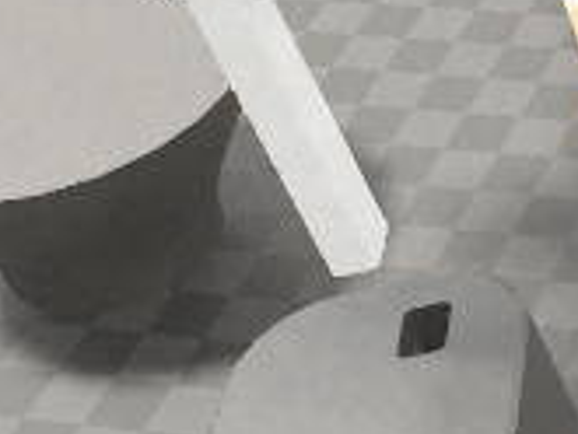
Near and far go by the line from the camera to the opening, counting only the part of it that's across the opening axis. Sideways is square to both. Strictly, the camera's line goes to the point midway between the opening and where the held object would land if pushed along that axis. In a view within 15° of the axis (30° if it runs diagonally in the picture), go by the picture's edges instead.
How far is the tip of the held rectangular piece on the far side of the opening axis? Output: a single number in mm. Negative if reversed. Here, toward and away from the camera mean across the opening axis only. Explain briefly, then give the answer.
Leading end at (360, 250), opening at (424, 329)
Gap along the axis ≈ 12.0 mm
Pushed straight in, it lands at (404, 331)
Its miss has a component of 7.1 px farther from the camera
Scale that way ≈ 5.7 px/mm
Offset = 7.1 / 5.7 = 1.2 mm
Final answer: 1.2
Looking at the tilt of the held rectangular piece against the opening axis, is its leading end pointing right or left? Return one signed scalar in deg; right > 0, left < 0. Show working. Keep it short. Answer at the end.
Leading end at (360, 250)
30 mm back along its center line: (238, 16)
If it were straight, that would be at (236, 21)
The difference has a component of 3.7 px right
At about 10.89 px/mm, that's 3.7 / 10.89 = 0.3 mm
Its tail end leans asin(0.3 / 30) = 1° that way, so its leading end points left
Final answer: -1
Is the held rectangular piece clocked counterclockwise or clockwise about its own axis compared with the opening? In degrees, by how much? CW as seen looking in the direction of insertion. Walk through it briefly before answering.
Across its leading end, its midline runs from (337, 255) to (383, 245)
Matched to the opening, that would run from (337, 255) to (383, 245)
So it's rolled about 0°
Final answer: 0°
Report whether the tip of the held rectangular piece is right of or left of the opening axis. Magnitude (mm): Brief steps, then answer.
Leading end at (360, 250), opening at (424, 329)
Gap along the axis ≈ 12.0 mm
Pushed straight in, it lands at (404, 331)
Its miss has a component of 18.5 px left
Scale that way ≈ 9.65 px/mm
Offset = 18.5 / 9.65 = 1.9 mm
Final answer: 1.9 mm left
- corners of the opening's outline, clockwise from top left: (404, 310), (452, 299), (444, 348), (395, 359)
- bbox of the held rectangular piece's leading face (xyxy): [331, 222, 389, 278]
